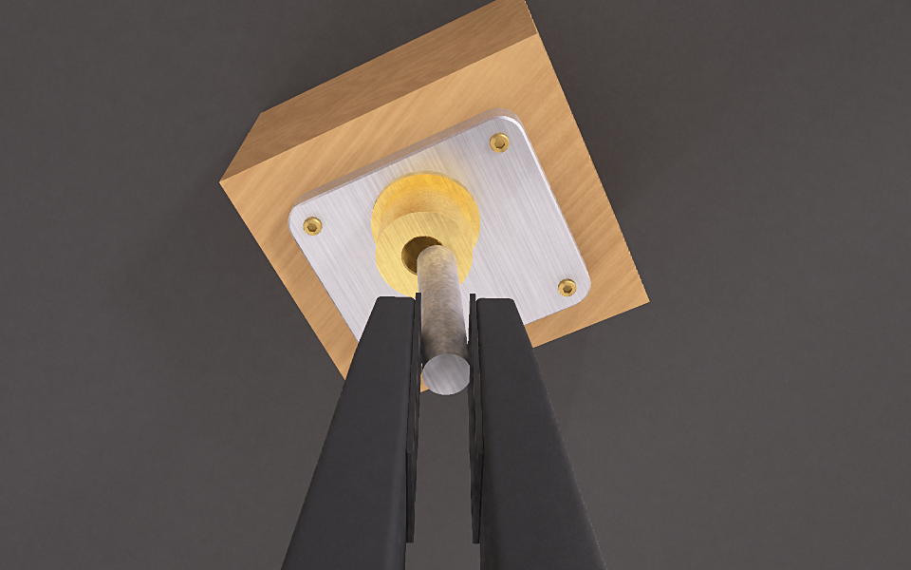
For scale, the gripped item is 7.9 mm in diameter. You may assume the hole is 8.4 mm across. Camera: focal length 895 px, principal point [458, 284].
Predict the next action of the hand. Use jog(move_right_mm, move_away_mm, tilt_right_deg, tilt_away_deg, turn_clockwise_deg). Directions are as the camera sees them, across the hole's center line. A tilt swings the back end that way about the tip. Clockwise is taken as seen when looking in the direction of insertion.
jog(-2.6, -1.2, -3, 0, 0)
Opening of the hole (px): [424, 256]
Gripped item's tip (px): [436, 263]
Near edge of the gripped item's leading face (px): [437, 245]
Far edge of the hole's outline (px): [423, 275]
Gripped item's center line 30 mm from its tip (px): [443, 343]
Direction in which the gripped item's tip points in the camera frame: [-0.06, -0.48, 0.88]

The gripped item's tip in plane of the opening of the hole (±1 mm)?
Yes
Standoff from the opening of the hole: 0.4 mm
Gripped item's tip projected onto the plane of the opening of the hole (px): [436, 262]
